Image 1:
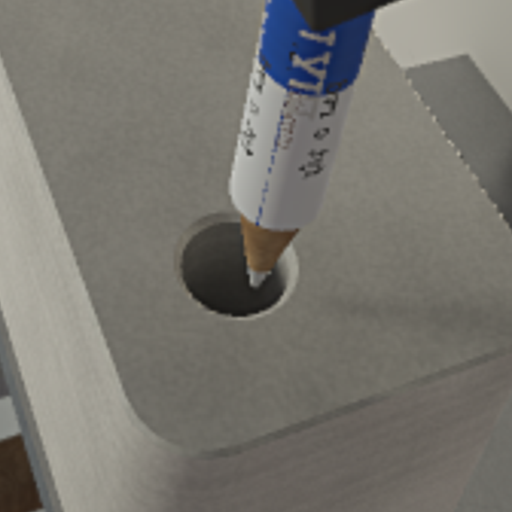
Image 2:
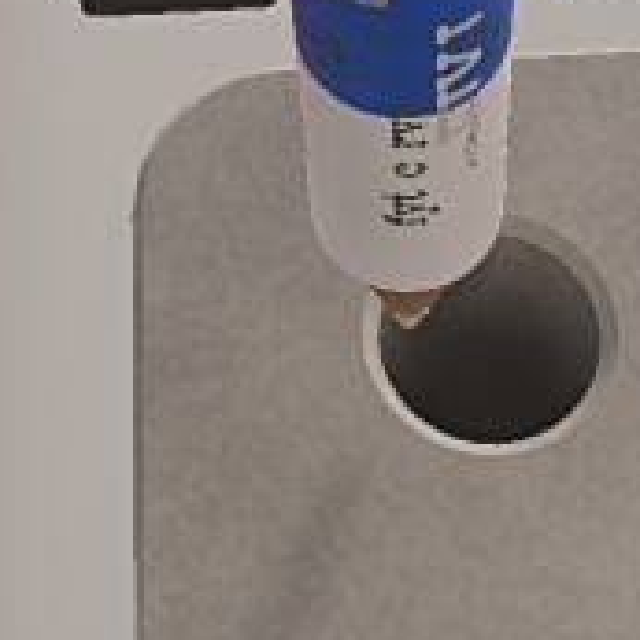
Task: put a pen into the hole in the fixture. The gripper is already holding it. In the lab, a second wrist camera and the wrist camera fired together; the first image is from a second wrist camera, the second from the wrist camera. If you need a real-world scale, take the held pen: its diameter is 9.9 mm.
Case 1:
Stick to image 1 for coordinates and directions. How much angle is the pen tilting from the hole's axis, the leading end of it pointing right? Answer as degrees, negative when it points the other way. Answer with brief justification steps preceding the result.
Leading end at (255, 283)
30 mm back along its center line: (298, 98)
If it were straight, that would be at (298, 98)
The difference has a component of 0.0 px right
At about 10.33 px/mm, that's 0.0 / 10.33 = 0.0 mm
Its rear end leans asin(0.0 / 30) = 0° that way
So: 0

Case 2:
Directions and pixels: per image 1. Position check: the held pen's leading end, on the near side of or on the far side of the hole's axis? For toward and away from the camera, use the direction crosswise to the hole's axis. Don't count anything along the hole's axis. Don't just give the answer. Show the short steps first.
Image 1: leading end at (255, 283), hole at (236, 263)
Image 2: leading end at (409, 319), hole at (489, 330)
Let g be the gap along the axis, d the offset away from image 1's camera, and s the offset to the right in image 1
s ≈ 2.6 mm
In image 1 it looks -1.7 mm out along the axis: 0.59 g + 0.81 d - 0.01 s = -1.7
In image 2 it looks 0.3 mm out along the axis: 0.37 g - 0.43 d - 0.82 s = 0.3
Solving: g = 2.3 mm, d = -3.7 mm
So: Near side
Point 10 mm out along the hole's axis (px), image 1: (248, 208)
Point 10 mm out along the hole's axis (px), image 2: (492, 261)
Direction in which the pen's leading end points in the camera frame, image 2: [0.07, 0.55, 0.83]
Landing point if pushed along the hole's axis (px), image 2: (409, 335)
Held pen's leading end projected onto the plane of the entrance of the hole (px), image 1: (252, 295)

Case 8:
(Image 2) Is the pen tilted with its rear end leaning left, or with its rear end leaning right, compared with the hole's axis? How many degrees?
0°
